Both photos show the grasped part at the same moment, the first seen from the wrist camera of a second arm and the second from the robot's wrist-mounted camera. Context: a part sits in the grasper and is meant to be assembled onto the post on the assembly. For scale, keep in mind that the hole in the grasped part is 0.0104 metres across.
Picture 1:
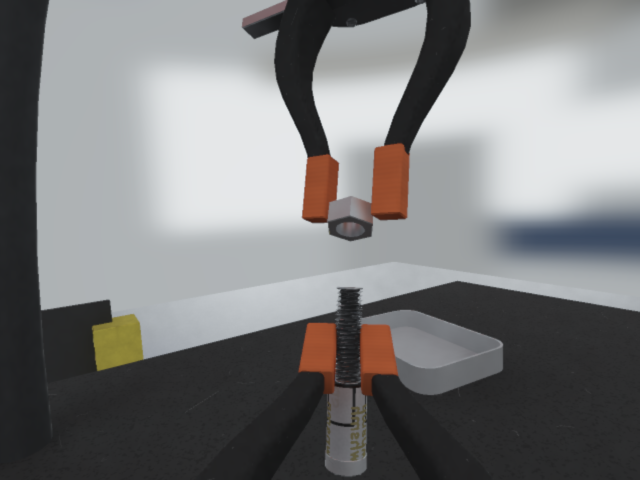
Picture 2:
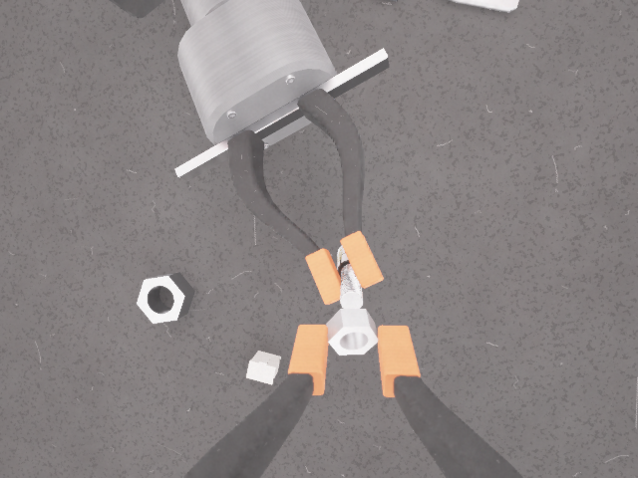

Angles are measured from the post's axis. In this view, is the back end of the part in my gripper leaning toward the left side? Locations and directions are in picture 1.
No
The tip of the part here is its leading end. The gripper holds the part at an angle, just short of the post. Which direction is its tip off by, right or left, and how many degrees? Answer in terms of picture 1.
Left, 3 degrees
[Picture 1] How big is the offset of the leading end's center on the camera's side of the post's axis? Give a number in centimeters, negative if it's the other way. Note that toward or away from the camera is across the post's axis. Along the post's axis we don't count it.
0.23
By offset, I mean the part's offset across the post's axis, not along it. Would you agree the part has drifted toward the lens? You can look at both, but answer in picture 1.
Yes
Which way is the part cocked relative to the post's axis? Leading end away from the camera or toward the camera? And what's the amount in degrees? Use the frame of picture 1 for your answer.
Toward, 22 deg
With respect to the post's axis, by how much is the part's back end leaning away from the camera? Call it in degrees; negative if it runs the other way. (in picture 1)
22
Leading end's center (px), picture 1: (350, 229)
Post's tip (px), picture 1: (349, 287)
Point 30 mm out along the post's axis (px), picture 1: (351, 205)
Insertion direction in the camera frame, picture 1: [-0.03, 0.99, -0.12]
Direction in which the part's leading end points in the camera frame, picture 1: [-0.10, 0.87, -0.47]
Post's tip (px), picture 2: (351, 302)
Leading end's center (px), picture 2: (350, 322)
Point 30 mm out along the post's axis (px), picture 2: (353, 341)
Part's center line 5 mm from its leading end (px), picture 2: (352, 333)
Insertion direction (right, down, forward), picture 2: [0.06, -0.30, 0.95]
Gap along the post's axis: 2.06 cm
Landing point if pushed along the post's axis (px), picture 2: (349, 297)
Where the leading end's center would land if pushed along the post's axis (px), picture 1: (348, 287)
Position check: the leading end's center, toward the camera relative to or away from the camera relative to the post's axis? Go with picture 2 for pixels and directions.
Toward
